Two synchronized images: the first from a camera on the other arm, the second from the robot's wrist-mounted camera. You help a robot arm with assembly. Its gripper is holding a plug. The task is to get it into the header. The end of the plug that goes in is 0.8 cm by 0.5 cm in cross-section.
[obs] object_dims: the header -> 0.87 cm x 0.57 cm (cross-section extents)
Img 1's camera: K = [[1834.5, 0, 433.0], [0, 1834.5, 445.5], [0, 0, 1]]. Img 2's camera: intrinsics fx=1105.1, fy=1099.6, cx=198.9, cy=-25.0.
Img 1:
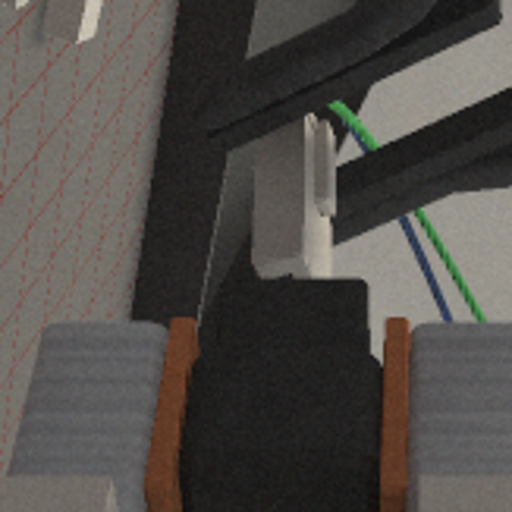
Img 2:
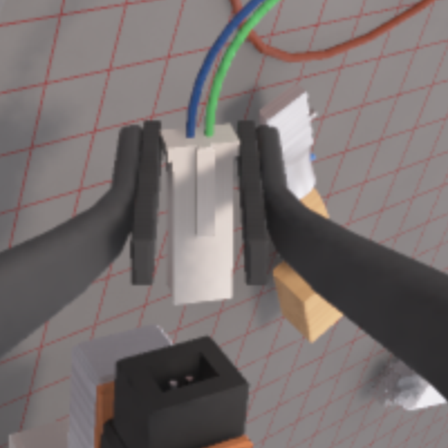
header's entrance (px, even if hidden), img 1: (299,345)
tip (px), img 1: (291,290)
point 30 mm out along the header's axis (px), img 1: (316,151)
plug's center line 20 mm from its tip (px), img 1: (293,158)
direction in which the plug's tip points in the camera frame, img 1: [0.04, 0.71, -0.70]
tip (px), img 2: (199,292)
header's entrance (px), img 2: (182,371)
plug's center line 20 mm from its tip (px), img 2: (199,161)
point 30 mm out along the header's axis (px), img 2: (196,179)
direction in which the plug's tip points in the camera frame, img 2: [0.00, 0.95, 0.30]
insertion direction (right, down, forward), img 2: [-0.07, 0.95, 0.31]
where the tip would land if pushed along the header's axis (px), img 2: (194,360)
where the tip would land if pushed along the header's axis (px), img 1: (284,368)
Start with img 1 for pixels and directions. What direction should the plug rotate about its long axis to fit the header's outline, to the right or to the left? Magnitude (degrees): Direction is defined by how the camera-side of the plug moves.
right, 16°
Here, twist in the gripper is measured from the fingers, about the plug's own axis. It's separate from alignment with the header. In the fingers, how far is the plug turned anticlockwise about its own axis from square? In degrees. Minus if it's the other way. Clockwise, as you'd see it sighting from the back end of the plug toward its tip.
12
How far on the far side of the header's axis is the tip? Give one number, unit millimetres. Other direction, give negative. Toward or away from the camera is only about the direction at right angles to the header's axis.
3
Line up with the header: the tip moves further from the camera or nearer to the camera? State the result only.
nearer
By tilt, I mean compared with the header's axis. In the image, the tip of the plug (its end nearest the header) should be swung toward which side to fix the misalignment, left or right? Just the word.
left
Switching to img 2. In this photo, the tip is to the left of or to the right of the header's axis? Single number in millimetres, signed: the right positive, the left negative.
2
